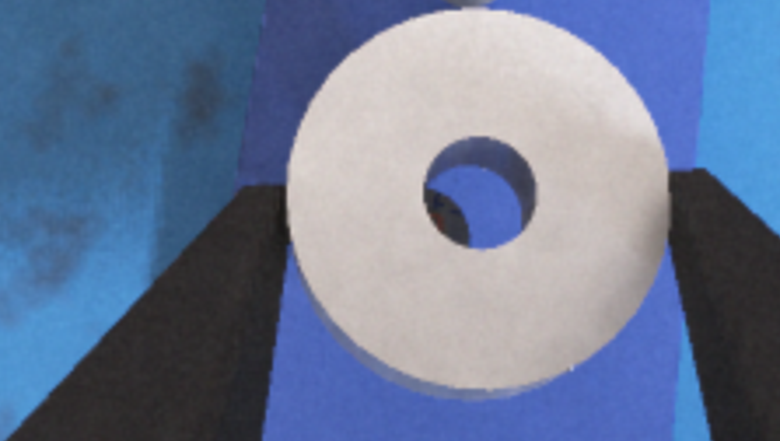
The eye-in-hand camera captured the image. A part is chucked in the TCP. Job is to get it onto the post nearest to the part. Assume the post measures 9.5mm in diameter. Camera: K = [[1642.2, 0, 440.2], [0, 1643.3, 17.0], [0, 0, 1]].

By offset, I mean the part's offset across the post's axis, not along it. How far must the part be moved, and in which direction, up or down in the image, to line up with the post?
1.1 mm down
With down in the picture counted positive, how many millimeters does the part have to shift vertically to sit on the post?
1.1 mm
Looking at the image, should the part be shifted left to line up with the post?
Yes
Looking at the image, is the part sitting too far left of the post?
No
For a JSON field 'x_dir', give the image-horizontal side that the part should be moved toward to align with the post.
left
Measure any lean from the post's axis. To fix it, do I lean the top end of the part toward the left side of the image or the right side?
Left side
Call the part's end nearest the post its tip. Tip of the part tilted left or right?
Left
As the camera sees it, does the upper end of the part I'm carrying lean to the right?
Yes
